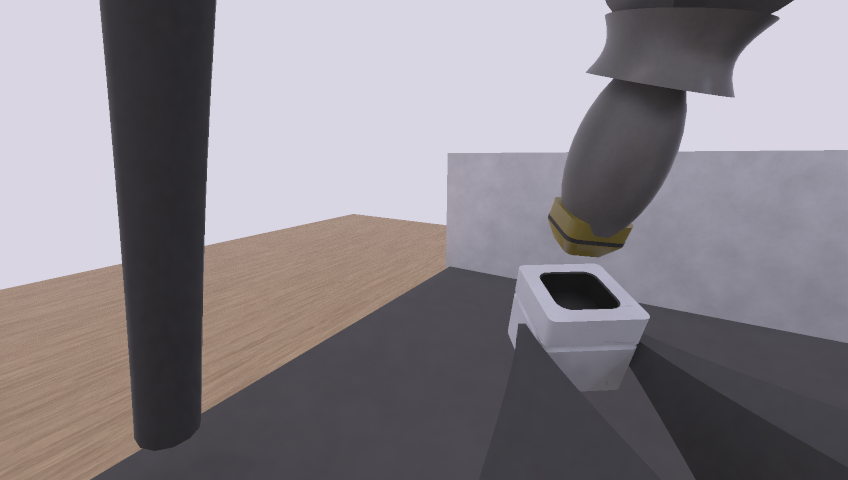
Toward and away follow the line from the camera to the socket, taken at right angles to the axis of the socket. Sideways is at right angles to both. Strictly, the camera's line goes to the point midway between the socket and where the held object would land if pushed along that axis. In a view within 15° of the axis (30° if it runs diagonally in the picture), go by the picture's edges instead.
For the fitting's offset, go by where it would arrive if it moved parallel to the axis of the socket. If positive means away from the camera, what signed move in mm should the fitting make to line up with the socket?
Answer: -2.7 mm

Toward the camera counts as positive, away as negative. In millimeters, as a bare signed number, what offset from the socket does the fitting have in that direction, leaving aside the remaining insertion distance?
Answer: -2.7

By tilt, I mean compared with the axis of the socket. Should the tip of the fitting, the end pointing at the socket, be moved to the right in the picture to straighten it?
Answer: Yes

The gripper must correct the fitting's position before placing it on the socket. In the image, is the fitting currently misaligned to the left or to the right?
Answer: To the left
